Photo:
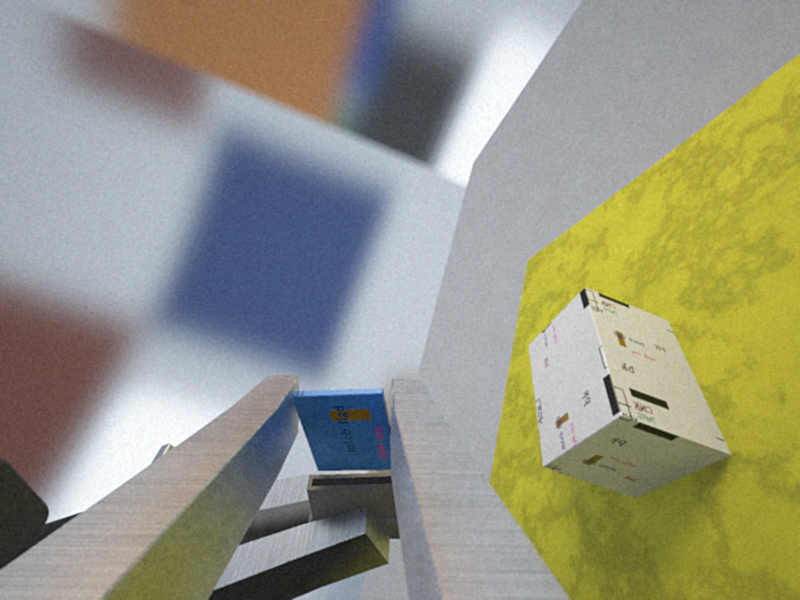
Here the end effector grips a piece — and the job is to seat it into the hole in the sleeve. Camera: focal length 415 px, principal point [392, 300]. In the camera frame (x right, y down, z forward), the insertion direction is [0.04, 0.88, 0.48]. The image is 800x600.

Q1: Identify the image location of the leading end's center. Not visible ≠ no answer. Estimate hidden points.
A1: [357, 467]

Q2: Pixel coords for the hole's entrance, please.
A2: [352, 480]

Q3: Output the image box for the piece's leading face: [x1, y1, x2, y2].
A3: [318, 464, 397, 471]

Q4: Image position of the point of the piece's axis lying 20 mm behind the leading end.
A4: [345, 423]

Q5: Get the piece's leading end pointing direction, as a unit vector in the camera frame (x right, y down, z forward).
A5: [0.12, 0.83, 0.54]

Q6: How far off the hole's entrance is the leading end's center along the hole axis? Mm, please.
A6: 3.2 mm

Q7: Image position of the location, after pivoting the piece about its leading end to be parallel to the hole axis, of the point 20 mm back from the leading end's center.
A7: [351, 418]

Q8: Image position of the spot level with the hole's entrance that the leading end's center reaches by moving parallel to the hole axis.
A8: [358, 475]

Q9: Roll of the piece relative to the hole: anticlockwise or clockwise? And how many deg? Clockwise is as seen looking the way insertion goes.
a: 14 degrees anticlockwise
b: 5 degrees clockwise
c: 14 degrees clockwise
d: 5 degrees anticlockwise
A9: b

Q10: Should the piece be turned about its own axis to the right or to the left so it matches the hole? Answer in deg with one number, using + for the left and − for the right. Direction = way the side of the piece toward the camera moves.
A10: -5

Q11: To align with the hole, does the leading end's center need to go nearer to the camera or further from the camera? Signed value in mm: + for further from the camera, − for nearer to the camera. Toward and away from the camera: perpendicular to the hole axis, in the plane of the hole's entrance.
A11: -1.7

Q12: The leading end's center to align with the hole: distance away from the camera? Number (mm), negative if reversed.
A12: -1.7

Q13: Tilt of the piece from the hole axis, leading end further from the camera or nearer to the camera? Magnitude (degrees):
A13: 4 degrees further

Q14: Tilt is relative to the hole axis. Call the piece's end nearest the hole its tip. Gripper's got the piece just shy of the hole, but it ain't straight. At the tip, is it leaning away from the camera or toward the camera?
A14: Away

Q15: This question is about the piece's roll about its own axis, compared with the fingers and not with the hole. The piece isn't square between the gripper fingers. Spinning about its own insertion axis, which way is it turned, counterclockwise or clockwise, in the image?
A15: clockwise

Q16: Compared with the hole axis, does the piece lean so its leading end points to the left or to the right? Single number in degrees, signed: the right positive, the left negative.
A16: 5

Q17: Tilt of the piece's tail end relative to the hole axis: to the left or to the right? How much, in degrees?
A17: 5 degrees left
